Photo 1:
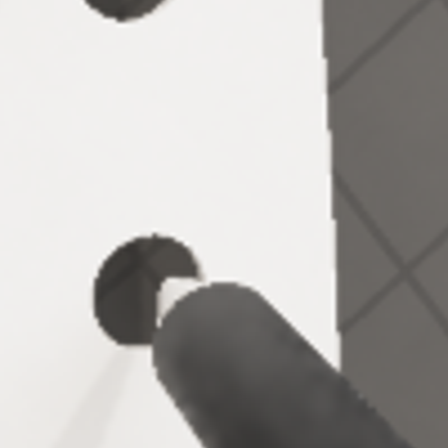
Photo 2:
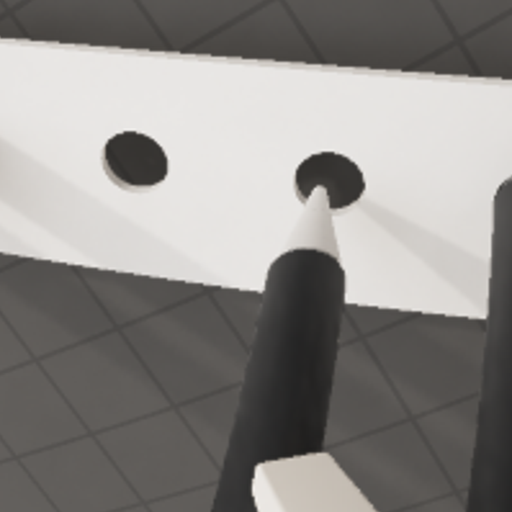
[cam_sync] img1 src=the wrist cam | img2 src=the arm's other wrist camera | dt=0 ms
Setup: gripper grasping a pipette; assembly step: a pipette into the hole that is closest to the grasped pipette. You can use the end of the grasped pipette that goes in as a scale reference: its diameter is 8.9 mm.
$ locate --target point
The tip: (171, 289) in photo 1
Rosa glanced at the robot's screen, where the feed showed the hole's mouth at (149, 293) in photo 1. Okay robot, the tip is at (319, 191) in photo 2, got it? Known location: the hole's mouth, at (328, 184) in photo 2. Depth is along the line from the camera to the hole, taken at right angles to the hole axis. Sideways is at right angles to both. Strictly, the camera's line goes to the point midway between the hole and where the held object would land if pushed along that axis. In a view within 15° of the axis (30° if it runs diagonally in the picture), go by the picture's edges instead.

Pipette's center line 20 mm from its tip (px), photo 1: (226, 357)
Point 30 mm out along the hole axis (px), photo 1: (278, 365)
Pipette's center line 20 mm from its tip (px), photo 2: (303, 295)
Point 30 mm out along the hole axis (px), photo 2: (289, 319)
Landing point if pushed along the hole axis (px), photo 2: (323, 178)
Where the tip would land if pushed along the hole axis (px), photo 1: (158, 282)

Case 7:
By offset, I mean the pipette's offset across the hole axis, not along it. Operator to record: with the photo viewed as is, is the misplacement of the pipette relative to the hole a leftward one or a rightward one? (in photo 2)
Leftward

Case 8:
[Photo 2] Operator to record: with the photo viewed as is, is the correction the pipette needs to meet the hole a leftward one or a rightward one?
Rightward

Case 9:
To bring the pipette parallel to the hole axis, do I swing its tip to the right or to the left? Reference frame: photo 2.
Right

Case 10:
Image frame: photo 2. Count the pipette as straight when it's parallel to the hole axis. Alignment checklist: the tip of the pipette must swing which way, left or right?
right

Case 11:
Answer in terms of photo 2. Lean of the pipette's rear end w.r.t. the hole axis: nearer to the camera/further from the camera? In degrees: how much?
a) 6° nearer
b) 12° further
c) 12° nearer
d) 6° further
d

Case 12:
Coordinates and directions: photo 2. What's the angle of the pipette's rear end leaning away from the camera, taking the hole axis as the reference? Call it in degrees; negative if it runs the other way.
+6

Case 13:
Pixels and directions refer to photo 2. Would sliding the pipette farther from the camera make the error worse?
No

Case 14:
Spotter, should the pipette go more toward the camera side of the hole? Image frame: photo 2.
No
